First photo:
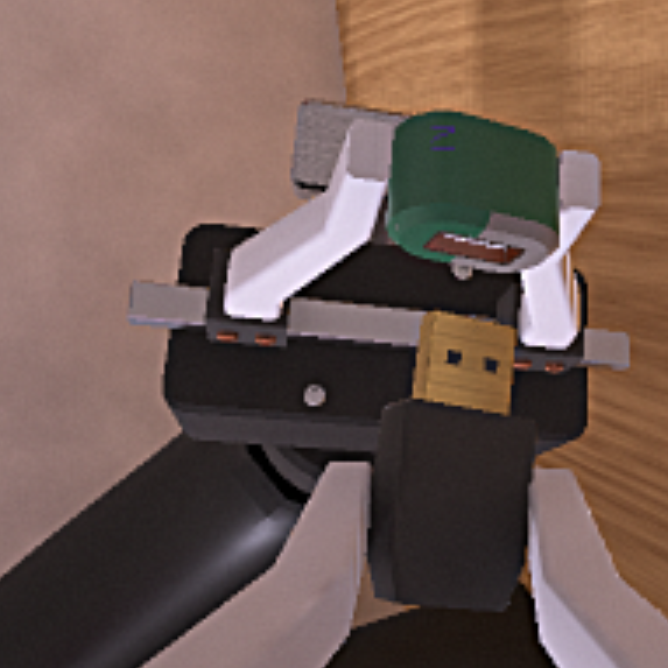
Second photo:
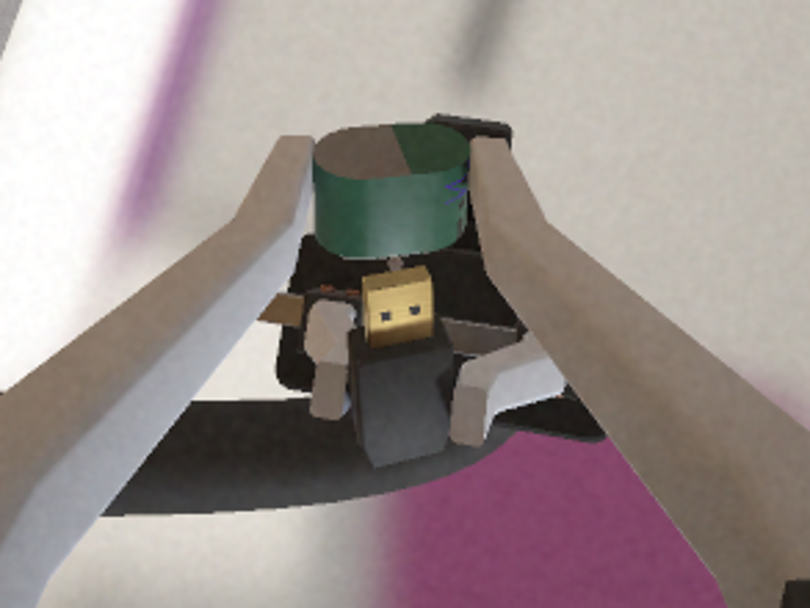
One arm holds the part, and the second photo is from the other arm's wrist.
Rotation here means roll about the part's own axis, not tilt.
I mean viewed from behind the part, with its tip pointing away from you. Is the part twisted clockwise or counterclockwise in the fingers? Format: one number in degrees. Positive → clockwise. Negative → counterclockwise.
24.9
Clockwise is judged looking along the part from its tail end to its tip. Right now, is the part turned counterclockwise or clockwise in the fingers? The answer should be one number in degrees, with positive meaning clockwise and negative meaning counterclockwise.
24.9
